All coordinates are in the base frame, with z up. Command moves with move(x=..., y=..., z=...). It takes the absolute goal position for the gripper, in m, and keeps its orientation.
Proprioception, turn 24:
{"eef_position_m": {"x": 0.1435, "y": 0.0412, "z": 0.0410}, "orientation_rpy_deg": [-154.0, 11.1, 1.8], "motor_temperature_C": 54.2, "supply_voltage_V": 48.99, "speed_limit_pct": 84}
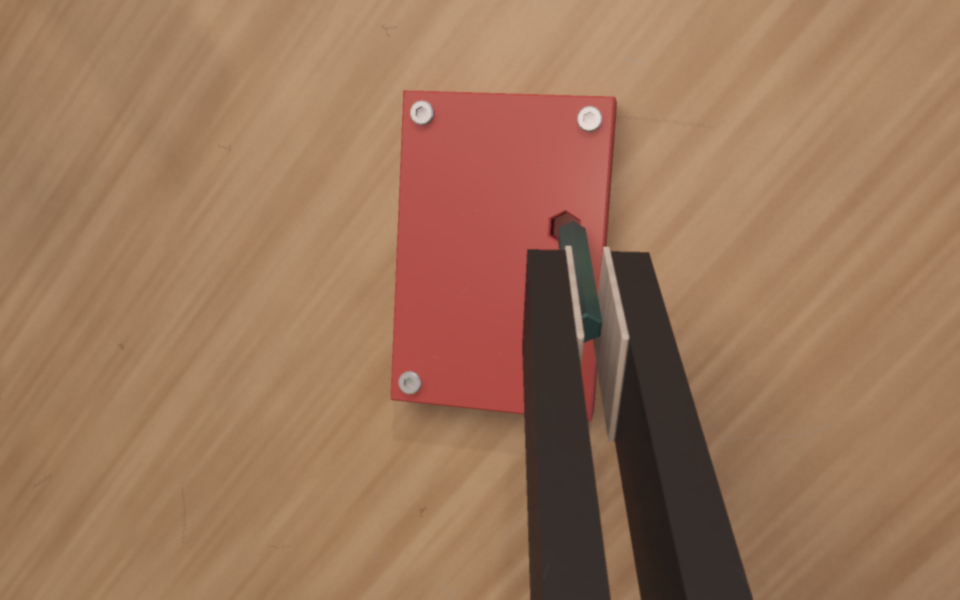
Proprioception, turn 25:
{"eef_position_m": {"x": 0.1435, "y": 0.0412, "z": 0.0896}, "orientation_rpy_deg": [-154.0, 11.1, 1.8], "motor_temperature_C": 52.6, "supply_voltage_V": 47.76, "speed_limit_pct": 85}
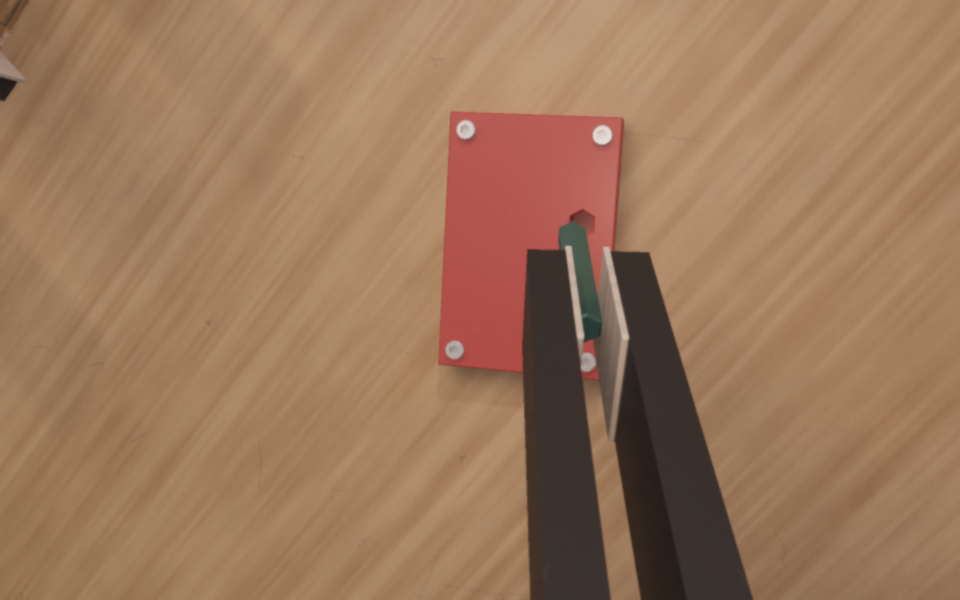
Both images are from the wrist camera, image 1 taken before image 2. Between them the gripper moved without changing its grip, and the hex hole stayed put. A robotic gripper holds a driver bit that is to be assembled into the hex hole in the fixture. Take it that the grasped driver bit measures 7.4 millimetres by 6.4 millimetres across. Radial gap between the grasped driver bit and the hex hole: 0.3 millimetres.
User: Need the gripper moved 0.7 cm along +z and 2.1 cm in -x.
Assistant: move(x=0.1225, y=0.0412, z=0.0966)

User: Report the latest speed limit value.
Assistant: 85%
